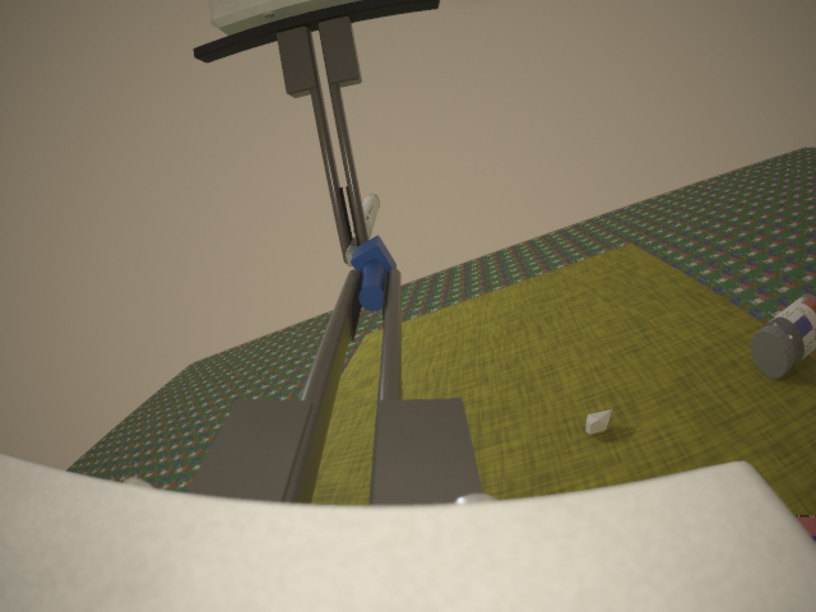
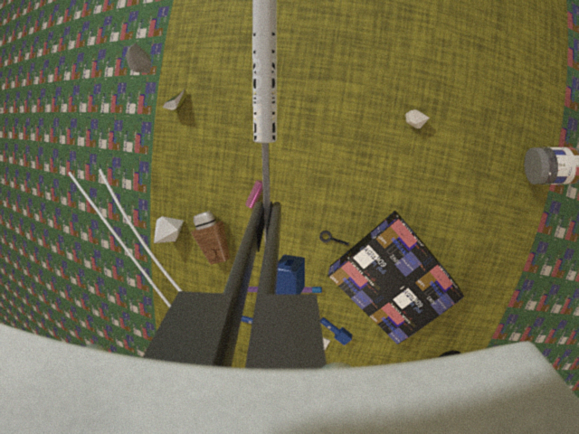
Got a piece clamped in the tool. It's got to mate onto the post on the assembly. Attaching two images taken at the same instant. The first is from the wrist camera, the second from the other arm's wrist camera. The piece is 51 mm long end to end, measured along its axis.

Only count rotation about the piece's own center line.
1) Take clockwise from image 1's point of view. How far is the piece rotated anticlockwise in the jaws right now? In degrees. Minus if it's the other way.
28.5

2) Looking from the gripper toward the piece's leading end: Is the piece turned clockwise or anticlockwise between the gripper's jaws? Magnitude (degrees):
28.5° anticlockwise

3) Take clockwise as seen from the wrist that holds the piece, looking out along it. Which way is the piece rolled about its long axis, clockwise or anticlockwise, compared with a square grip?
Anticlockwise
